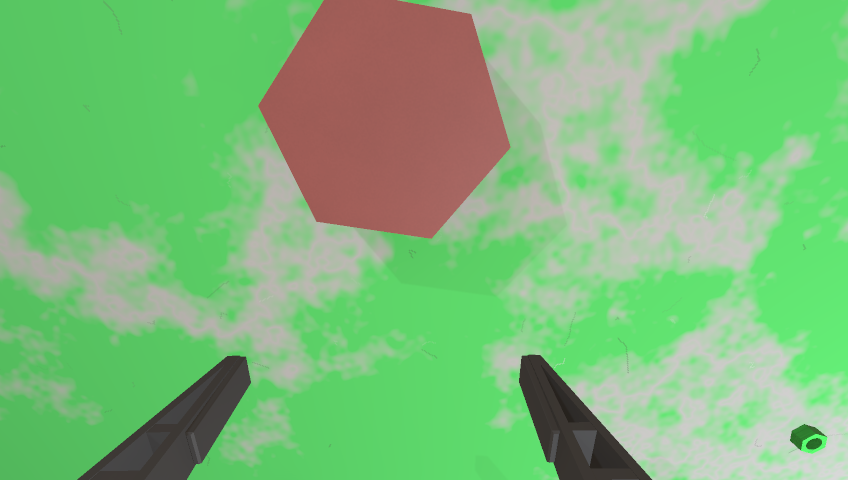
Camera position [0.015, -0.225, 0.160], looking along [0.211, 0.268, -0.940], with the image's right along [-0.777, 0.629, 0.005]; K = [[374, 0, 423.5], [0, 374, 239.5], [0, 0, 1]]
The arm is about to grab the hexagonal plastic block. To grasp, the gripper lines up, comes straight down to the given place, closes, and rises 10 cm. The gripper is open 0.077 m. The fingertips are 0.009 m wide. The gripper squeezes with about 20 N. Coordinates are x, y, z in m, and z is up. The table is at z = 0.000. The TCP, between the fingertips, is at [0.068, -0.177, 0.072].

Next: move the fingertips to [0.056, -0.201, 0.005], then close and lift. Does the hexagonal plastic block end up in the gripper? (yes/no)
no
